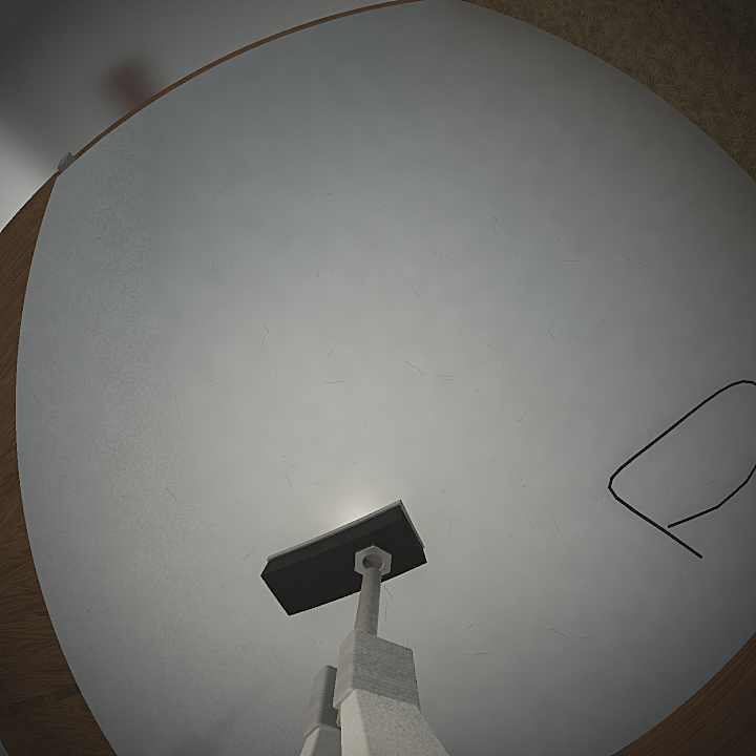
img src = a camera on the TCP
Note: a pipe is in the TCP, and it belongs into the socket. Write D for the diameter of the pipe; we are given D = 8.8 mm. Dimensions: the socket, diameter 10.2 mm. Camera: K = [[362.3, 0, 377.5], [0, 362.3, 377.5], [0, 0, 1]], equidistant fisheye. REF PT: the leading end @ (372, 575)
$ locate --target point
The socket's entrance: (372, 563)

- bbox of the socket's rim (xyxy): [363, 555, 382, 571]
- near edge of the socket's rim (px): (372, 555)
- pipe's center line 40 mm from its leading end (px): (367, 619)
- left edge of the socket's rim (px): (363, 563)
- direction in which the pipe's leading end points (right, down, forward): [0.04, 0.06, 1.00]
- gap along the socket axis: 12.3 mm
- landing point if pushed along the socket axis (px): (372, 563)
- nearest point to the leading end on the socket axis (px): (372, 575)

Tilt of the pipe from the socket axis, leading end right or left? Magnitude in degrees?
right, 3°

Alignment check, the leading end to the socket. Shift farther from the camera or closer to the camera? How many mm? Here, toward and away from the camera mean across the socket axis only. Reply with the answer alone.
farther, 0.1 mm

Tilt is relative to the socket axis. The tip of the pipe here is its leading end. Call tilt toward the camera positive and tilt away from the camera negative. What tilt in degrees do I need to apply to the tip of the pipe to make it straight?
+3°
